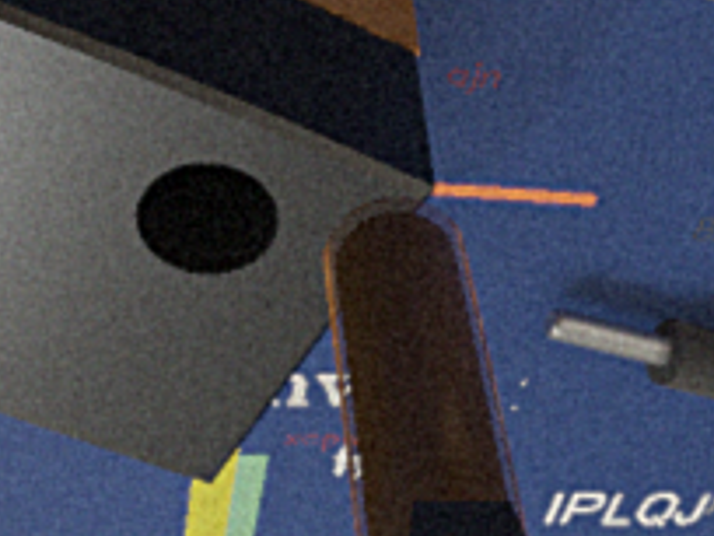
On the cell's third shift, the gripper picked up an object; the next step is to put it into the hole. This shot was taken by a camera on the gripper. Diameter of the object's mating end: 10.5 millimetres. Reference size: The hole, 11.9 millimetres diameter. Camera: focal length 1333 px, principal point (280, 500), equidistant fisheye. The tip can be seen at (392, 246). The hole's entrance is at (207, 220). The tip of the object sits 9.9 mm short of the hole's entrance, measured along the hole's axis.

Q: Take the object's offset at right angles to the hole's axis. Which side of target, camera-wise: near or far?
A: Near.
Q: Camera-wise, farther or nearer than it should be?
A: Nearer
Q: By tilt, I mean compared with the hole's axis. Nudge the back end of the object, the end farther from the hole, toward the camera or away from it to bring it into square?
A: Toward the camera
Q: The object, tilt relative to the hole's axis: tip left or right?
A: Left
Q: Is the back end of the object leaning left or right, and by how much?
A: Right, 3°
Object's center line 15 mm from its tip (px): (417, 392)
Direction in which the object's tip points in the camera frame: [-0.05, -0.78, 0.62]
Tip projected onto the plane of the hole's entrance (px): (385, 169)
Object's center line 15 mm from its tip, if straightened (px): (405, 388)
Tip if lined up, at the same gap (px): (201, 298)
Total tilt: 4 degrees
